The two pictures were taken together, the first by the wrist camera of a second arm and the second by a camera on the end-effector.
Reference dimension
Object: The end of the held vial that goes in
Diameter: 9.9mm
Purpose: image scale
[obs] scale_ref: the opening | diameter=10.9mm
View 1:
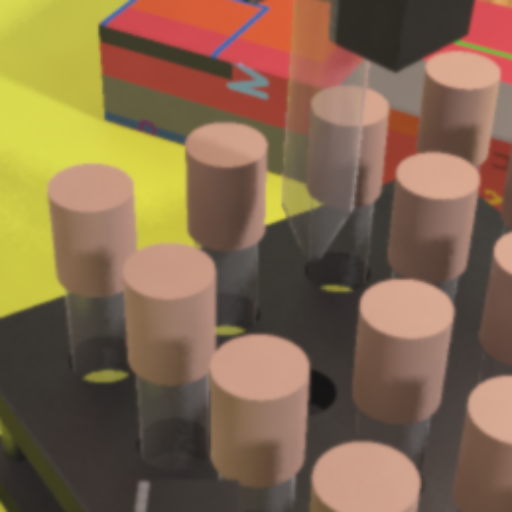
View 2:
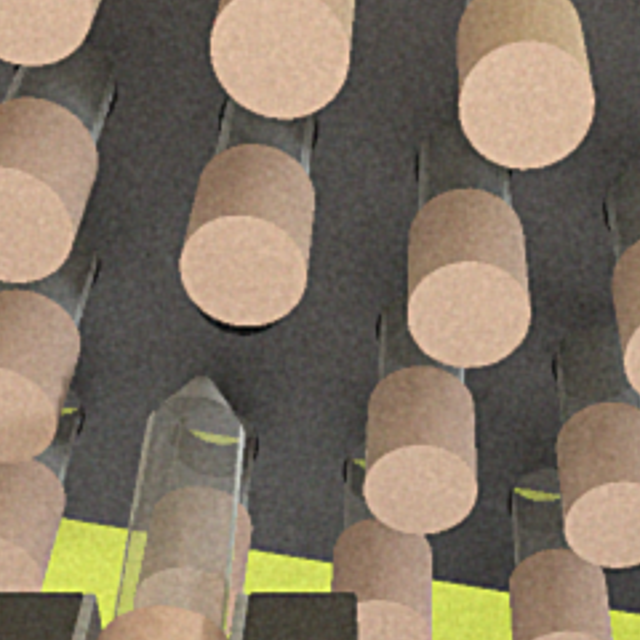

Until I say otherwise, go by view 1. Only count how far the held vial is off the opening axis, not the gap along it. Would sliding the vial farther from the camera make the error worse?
Yes
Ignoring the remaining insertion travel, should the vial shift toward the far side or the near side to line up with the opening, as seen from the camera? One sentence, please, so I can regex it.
It should shift toward the near side.
